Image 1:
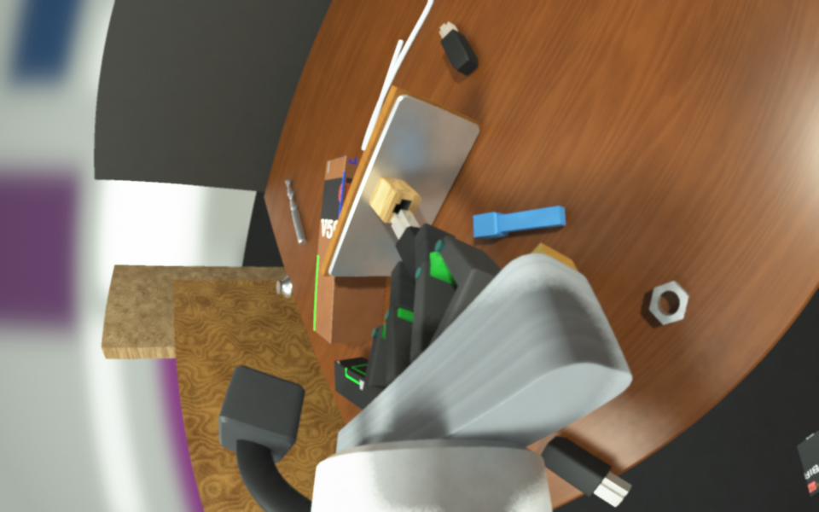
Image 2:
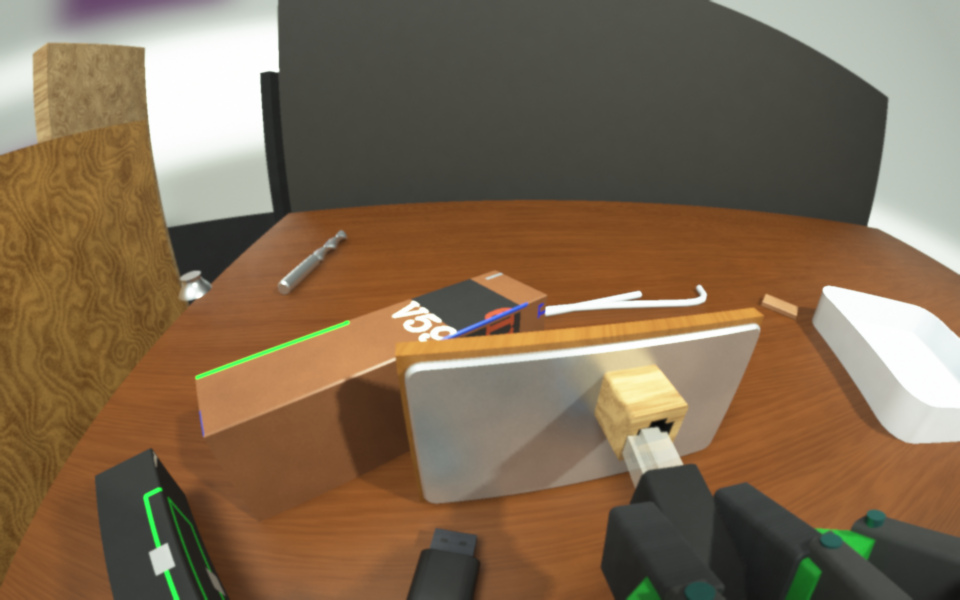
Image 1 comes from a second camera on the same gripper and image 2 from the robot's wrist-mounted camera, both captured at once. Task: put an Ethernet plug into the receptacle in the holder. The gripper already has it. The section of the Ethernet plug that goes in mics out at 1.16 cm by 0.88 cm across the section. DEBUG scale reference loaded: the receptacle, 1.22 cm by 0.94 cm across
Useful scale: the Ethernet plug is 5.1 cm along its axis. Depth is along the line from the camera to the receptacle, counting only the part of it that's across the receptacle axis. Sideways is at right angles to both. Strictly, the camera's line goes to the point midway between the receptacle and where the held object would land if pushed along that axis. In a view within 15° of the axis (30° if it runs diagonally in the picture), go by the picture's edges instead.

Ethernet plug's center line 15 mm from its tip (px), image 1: (411, 237)
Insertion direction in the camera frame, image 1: [-0.48, -0.62, 0.62]
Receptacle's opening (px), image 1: (402, 209)
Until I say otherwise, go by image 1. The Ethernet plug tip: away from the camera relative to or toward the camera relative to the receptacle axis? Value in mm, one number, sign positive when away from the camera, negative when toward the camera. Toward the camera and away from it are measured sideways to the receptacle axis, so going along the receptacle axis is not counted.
+2
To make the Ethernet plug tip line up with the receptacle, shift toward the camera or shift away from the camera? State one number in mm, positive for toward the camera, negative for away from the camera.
+2
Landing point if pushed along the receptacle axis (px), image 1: (399, 216)
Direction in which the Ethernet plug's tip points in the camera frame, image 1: [-0.37, -0.73, 0.58]
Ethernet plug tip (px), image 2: (644, 442)
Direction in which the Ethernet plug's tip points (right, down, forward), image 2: [0.00, -0.42, 0.91]
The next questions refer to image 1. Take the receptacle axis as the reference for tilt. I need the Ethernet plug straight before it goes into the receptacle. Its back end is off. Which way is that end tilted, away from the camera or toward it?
Away from the camera.
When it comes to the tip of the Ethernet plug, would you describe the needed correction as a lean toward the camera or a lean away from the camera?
Away
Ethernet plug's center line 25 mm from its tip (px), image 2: (675, 515)
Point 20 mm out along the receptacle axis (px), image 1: (421, 230)
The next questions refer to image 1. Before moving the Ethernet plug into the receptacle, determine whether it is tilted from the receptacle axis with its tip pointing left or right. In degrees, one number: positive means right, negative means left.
+9
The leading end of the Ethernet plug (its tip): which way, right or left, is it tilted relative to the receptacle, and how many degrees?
Right, 9°
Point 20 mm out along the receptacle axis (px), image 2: (687, 488)
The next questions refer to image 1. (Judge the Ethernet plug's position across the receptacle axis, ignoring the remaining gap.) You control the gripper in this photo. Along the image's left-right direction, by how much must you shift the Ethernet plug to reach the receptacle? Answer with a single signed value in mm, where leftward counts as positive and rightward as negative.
-4 mm
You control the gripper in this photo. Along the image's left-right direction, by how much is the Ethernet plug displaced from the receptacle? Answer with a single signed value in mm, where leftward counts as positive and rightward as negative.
+4 mm
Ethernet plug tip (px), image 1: (401, 218)
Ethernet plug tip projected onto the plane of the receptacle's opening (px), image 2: (640, 436)
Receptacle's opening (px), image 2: (653, 434)
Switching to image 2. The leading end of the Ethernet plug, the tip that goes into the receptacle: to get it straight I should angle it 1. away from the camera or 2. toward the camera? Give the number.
2
